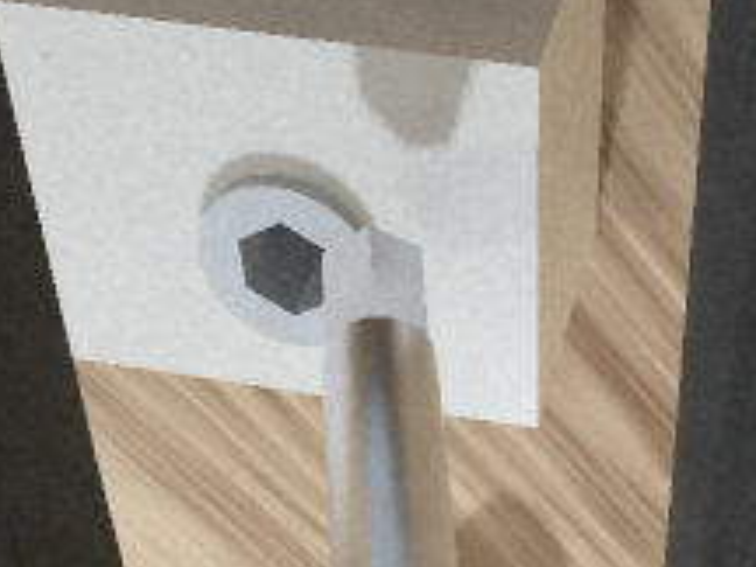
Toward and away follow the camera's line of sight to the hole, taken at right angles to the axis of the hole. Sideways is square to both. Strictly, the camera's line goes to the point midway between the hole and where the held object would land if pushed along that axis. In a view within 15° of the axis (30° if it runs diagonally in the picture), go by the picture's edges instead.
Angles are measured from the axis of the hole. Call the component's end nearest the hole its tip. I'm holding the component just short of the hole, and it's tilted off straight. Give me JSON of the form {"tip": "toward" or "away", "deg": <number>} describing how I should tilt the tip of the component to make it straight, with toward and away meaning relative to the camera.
{"tip": "toward", "deg": 8}

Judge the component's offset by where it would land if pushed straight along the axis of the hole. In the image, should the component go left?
Yes

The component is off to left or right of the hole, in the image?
Right

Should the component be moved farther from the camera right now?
Yes

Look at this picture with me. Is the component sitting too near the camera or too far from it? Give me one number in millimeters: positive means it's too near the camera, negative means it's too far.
+8 mm

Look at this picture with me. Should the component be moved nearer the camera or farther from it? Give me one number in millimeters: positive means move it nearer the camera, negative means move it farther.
-8 mm

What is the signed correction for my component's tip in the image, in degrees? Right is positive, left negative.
16°

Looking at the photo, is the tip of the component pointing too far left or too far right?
It's pointing too far left.

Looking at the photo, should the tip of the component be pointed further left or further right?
It should be pointed further right.
